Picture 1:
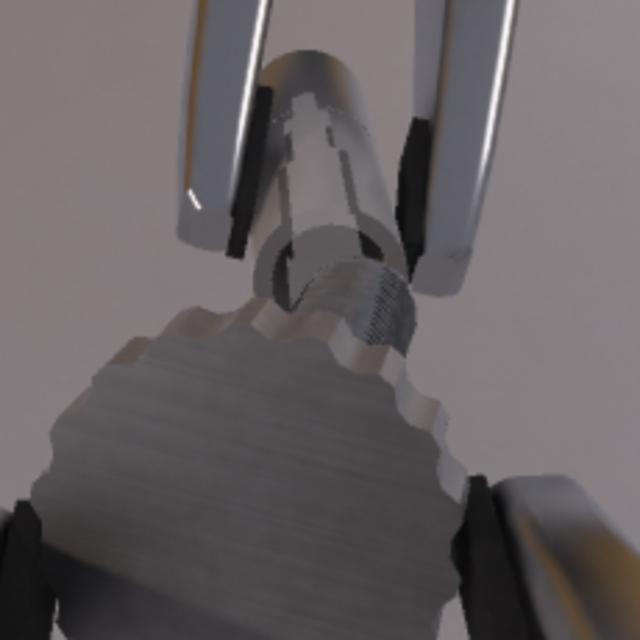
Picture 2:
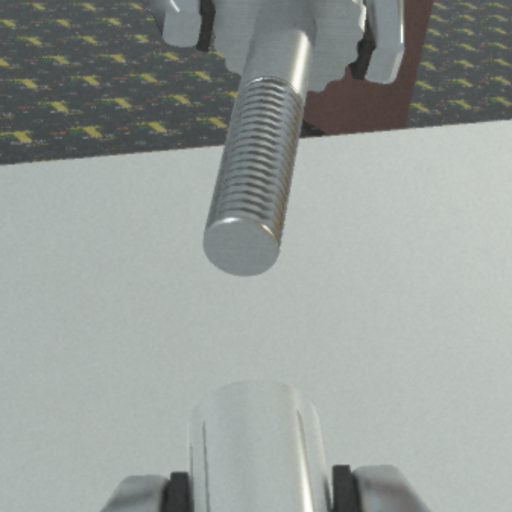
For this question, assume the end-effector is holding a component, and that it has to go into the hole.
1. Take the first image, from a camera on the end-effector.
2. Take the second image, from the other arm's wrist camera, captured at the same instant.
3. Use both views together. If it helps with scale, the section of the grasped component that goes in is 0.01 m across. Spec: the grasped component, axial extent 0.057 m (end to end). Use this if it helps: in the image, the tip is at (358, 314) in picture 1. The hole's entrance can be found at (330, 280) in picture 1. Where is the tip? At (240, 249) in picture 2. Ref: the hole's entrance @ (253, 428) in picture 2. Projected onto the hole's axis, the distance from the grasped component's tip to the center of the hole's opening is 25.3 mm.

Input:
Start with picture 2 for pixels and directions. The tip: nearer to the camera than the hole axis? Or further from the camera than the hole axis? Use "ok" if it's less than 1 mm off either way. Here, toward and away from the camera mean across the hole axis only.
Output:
Nearer

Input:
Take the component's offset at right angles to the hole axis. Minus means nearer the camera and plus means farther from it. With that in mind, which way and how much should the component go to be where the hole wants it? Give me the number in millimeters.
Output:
+6 mm

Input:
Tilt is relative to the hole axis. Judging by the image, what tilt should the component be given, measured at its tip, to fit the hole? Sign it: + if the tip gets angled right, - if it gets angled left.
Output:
12°

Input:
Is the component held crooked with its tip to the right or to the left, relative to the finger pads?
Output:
Left

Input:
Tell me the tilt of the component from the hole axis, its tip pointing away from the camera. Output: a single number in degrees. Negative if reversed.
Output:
6

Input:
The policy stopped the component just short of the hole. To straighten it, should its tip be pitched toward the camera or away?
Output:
Its tip should be pitched toward the camera.

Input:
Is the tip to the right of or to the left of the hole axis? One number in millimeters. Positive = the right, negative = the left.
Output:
0

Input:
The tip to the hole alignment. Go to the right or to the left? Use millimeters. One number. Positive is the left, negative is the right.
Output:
0
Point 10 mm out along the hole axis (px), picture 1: (336, 318)
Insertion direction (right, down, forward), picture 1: [-0.01, -0.42, 0.91]
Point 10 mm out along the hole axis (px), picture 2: (247, 369)
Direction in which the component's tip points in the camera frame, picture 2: [-0.12, 0.80, -0.59]
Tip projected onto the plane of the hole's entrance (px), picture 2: (253, 387)
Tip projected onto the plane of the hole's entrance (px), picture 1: (341, 218)
